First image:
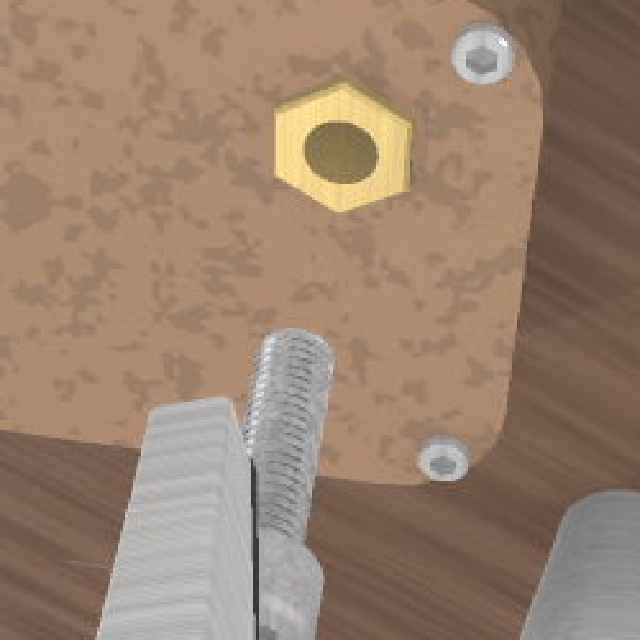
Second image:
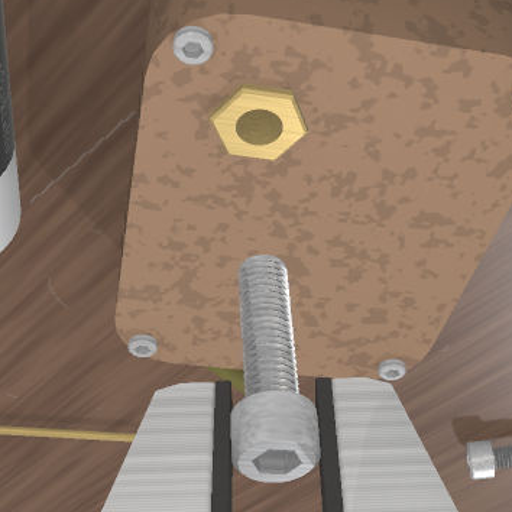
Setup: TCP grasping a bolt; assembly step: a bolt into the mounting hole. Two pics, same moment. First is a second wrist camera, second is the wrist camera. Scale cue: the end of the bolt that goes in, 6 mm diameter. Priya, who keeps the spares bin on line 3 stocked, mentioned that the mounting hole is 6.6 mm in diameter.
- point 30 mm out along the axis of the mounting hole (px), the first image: [272, 384]
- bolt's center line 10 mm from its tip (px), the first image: [278, 450]
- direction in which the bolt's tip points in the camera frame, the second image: [-0.07, -0.76, 0.64]
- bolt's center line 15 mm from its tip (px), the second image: [269, 368]

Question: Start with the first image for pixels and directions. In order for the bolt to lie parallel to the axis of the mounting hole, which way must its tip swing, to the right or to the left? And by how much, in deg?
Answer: right, 4°

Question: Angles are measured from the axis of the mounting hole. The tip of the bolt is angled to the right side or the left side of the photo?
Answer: It is angled to the left side.
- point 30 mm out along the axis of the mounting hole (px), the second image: [263, 297]
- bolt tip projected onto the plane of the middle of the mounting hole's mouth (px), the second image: [258, 121]
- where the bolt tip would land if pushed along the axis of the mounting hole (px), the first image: [354, 152]
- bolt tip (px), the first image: [296, 354]
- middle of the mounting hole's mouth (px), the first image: [340, 153]
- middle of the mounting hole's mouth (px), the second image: [259, 127]
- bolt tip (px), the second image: [262, 270]
